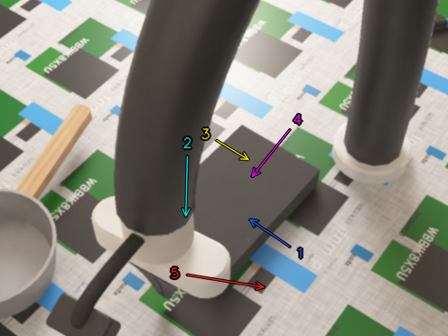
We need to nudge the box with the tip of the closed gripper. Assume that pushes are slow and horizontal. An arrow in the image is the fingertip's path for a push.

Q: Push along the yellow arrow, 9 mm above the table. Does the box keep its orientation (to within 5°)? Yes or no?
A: No
